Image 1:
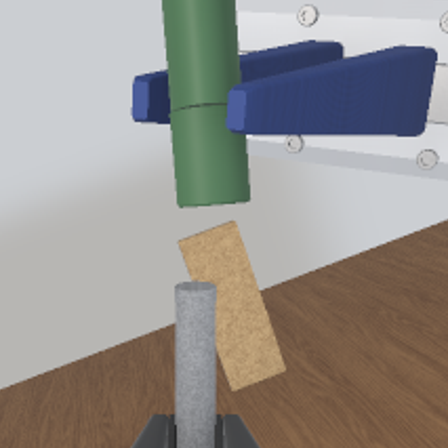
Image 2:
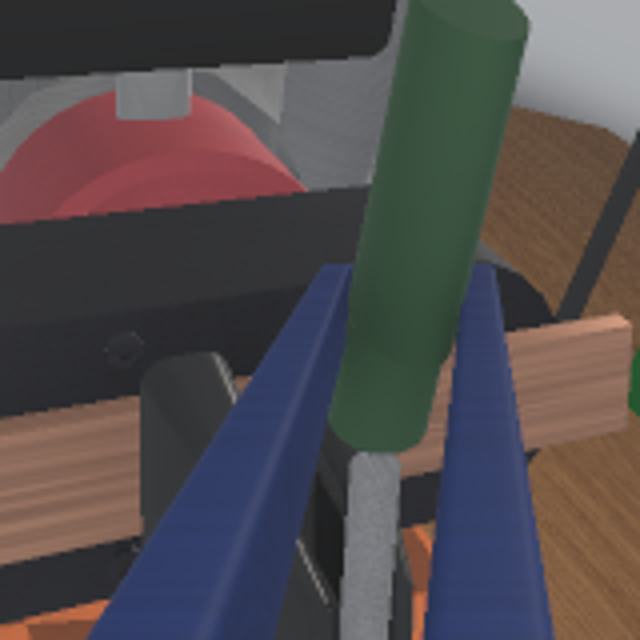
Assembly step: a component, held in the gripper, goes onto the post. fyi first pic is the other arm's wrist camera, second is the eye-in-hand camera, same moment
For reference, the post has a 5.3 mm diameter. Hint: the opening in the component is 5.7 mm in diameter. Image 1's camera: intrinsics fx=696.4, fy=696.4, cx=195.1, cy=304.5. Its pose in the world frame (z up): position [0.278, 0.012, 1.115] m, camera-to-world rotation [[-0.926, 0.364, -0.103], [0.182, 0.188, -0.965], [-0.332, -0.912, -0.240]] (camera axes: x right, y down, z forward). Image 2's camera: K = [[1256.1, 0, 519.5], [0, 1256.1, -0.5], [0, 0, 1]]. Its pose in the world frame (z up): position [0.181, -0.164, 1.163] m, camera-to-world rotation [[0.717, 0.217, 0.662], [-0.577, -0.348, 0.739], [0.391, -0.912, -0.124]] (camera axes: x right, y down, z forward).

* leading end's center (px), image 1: (214, 204)
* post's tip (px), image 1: (195, 286)
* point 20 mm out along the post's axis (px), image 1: (195, 125)
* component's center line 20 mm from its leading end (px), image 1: (202, 47)
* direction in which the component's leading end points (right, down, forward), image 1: [0.08, 0.99, 0.15]
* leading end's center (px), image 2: (377, 421)
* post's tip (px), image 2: (375, 465)
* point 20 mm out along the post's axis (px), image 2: (388, 295)
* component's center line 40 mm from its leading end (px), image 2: (459, 53)
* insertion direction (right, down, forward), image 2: [-0.09, 0.96, 0.28]
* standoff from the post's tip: 9.6 mm
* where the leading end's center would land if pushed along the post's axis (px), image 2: (371, 505)
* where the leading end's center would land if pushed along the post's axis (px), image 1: (213, 275)
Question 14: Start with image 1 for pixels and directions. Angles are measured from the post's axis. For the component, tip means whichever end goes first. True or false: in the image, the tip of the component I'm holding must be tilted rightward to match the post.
False
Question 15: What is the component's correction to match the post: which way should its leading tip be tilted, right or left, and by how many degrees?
Left, 5 degrees
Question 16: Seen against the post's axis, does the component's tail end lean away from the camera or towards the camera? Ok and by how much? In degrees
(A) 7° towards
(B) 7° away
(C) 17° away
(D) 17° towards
B
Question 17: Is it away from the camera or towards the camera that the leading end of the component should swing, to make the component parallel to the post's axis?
away
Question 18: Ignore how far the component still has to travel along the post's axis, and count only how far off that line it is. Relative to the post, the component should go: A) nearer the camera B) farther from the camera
A
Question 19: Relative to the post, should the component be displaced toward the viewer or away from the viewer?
Toward the viewer
